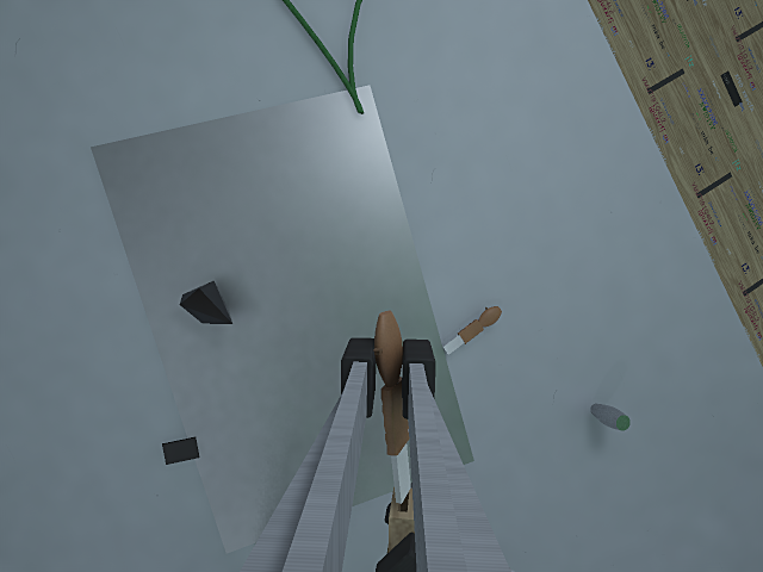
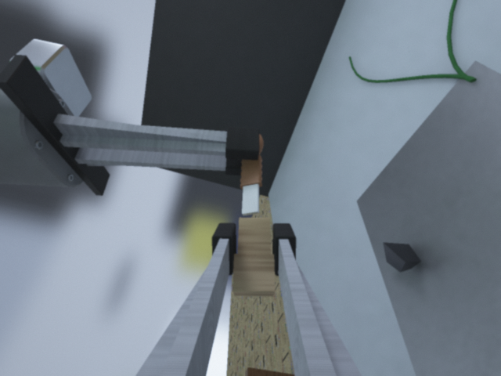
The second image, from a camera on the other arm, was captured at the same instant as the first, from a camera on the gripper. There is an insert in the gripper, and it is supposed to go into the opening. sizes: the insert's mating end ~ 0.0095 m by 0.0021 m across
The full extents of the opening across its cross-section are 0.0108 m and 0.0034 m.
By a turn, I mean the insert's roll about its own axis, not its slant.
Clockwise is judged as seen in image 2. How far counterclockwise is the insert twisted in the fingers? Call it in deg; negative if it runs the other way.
23
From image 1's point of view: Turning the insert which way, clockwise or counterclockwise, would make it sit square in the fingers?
counterclockwise
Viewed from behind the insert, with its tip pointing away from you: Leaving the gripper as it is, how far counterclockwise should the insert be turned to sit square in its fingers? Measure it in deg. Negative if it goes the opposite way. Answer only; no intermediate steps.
23
